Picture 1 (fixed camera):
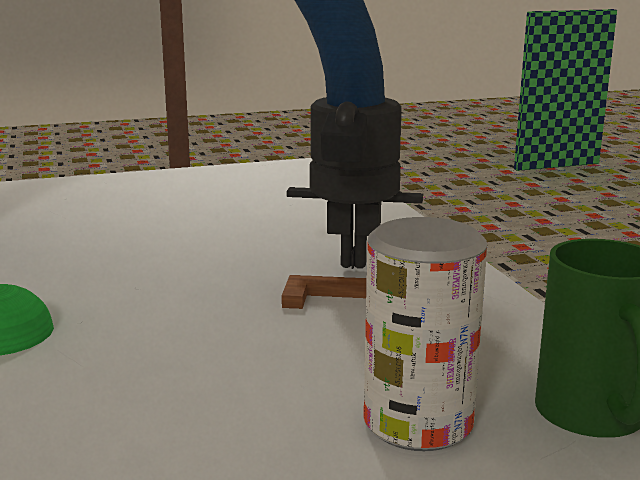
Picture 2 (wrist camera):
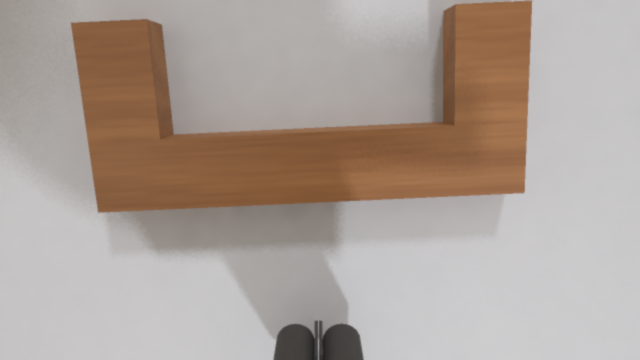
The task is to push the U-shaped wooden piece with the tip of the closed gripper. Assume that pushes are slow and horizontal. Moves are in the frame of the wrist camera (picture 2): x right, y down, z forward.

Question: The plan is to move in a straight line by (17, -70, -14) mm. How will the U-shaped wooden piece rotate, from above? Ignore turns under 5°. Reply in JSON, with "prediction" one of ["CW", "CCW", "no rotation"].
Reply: {"prediction": "CCW"}

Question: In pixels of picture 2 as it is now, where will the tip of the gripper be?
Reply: (392, 67)

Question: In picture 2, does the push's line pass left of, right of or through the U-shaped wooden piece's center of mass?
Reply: Right of it
